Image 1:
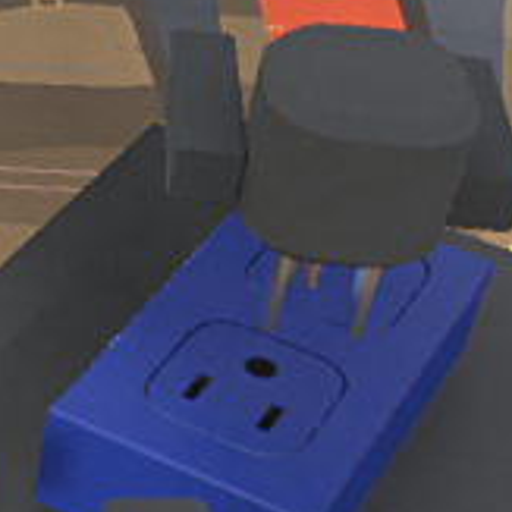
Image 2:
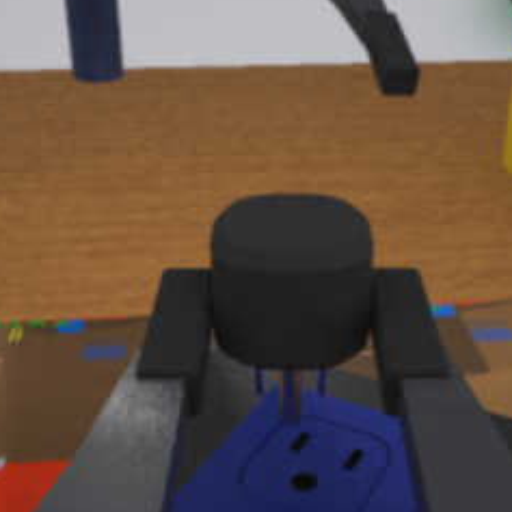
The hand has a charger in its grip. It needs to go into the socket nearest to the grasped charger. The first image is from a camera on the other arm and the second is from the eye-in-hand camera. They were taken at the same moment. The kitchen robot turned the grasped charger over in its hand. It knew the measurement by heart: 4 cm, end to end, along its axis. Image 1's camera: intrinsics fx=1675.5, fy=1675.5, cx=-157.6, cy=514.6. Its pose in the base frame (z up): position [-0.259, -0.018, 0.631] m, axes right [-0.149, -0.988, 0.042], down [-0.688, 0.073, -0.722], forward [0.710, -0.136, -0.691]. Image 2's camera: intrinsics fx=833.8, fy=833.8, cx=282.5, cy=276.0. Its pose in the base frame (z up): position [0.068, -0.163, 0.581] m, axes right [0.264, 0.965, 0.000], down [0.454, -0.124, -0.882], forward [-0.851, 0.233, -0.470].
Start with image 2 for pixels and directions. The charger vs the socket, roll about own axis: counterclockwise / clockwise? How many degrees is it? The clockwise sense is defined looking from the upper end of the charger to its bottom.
27° counterclockwise
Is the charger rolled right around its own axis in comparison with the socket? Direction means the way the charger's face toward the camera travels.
Yes
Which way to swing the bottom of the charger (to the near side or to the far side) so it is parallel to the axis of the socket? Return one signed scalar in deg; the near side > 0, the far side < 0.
0
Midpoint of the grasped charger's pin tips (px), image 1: [305, 305]
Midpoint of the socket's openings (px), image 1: [246, 386]
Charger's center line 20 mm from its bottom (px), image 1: [337, 194]
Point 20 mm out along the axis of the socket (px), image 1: [273, 284]
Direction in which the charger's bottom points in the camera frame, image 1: [-0.04, 0.72, 0.70]
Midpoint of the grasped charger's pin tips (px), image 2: [290, 401]
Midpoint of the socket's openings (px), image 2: [316, 464]
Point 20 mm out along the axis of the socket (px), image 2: [318, 387]
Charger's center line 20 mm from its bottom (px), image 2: [291, 316]
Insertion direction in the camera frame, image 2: [0.00, 0.88, 0.47]
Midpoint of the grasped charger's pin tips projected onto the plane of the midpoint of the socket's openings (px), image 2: [290, 465]
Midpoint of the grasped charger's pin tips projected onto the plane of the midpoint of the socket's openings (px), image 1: [281, 389]
